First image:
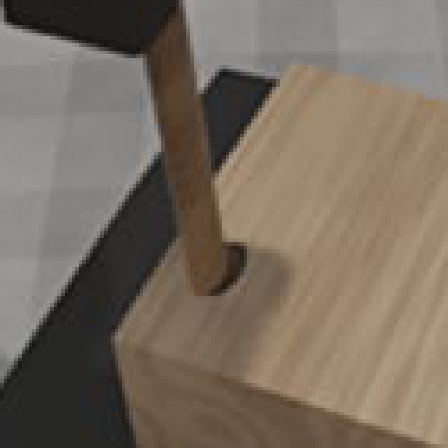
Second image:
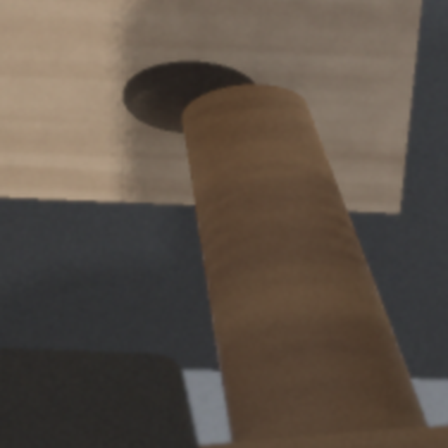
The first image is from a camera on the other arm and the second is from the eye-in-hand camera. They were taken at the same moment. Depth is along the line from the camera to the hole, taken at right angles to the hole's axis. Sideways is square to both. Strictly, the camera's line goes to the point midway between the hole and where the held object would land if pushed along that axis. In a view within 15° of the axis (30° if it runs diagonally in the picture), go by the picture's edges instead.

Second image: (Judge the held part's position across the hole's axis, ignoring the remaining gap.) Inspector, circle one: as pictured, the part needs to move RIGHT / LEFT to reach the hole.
Left

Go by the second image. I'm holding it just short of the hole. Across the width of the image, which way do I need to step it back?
To the left.

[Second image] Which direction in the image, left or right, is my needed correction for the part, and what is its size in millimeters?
Left, 3.6 mm

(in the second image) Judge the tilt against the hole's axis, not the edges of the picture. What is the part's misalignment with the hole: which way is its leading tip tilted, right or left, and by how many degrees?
Right, 3 degrees

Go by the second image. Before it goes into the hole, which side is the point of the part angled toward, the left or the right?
It's angled toward the right.

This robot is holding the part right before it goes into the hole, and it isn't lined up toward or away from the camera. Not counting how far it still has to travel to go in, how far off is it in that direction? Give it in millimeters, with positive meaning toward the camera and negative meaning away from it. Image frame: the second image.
-1.6 mm

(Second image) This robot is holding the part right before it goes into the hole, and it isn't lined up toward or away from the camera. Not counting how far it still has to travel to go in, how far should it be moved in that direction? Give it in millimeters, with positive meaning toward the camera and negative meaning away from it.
+1.6 mm

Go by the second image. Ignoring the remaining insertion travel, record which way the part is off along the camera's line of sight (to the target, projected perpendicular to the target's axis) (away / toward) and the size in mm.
Away, 1.6 mm

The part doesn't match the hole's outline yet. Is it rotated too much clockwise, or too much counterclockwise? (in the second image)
It's rotated too much counterclockwise.

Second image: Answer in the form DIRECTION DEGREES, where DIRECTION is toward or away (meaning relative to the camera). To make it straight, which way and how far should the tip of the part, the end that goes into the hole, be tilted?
away 4

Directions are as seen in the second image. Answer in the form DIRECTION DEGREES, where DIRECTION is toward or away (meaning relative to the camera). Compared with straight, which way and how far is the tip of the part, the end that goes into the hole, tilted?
toward 4
